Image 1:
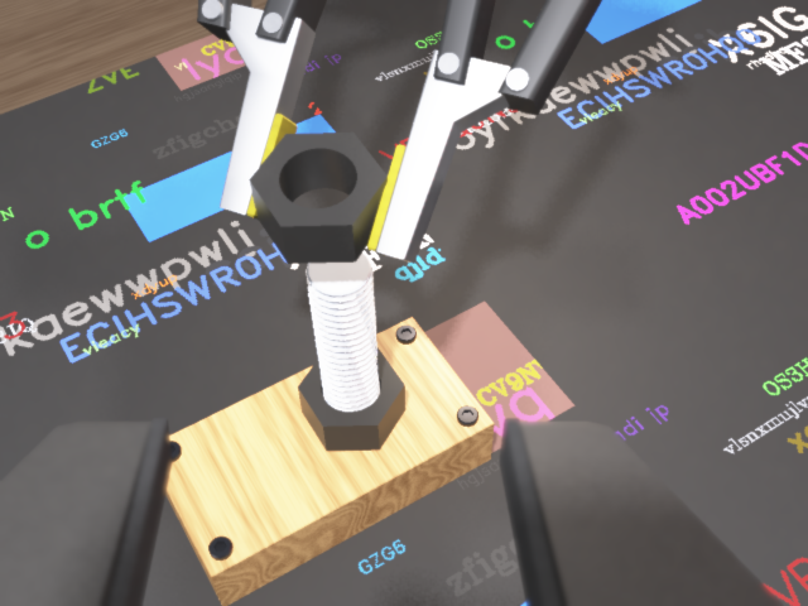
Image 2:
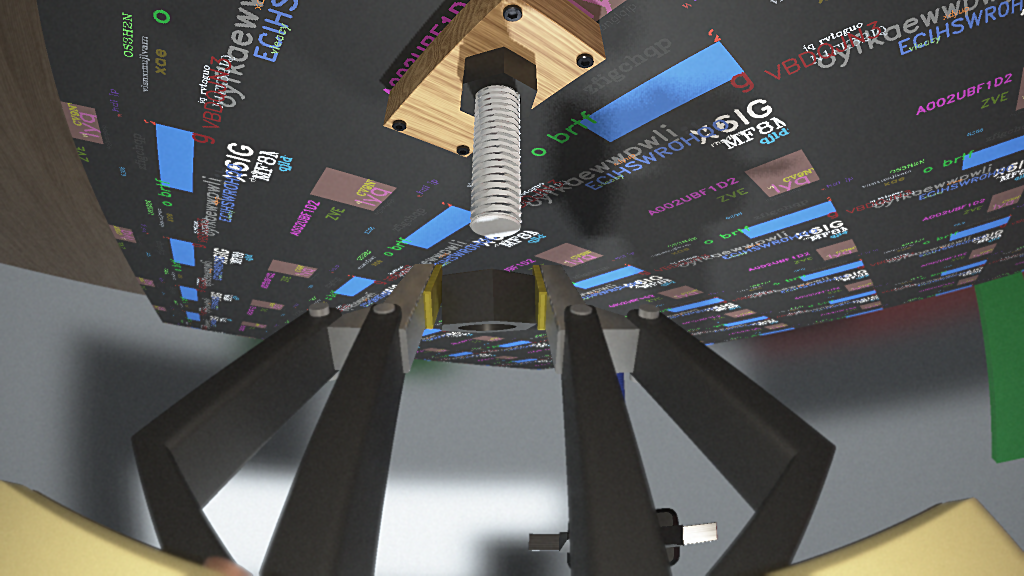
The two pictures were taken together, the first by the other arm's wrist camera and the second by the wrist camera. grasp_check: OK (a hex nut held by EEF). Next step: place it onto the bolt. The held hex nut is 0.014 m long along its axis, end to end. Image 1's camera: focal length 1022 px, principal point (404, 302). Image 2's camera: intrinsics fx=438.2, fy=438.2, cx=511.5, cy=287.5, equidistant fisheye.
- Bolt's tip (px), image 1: (339, 268)
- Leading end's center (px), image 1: (323, 217)
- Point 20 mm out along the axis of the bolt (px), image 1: (332, 210)
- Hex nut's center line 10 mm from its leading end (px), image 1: (319, 188)
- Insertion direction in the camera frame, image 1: [0.02, 0.62, 0.79]
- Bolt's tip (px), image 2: (495, 227)
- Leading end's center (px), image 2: (485, 280)
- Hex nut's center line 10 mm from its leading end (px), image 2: (486, 315)
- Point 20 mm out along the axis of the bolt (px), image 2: (494, 291)
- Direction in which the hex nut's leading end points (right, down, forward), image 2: [-0.04, -0.98, 0.20]
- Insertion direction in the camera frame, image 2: [0.00, -0.96, 0.28]
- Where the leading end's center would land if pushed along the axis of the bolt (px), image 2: (486, 227)
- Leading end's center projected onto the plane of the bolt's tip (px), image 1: (328, 265)

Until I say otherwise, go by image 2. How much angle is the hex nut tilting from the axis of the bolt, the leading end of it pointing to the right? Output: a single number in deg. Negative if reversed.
-2
